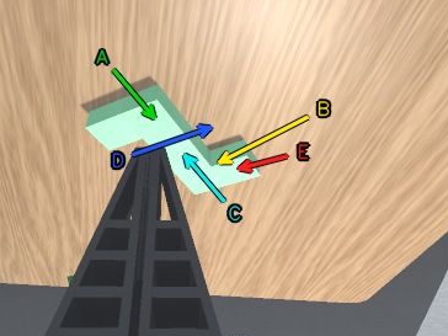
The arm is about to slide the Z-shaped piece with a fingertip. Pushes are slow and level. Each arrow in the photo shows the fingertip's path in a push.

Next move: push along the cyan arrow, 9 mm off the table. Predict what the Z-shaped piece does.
It slides along with almost no turn.
